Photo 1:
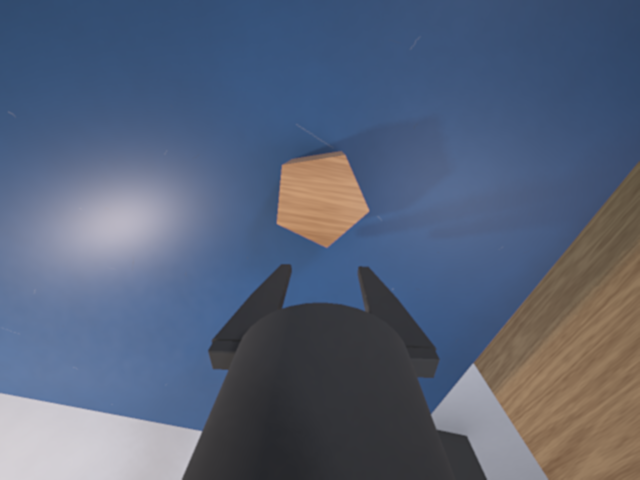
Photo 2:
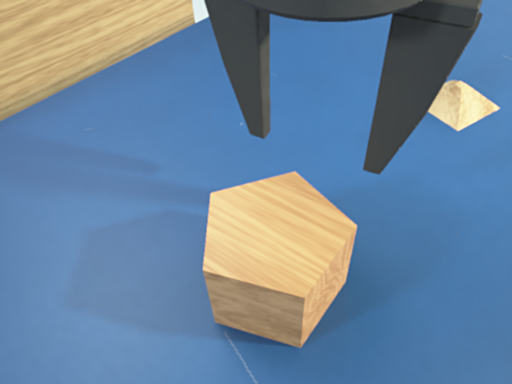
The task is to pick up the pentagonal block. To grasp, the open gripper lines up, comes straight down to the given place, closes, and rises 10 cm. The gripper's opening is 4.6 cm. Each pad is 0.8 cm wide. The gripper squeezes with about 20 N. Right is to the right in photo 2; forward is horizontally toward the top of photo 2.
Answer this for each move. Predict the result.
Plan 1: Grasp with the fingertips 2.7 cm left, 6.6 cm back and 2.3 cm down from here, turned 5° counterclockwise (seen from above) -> It's held firmly, and lifts cleanly.
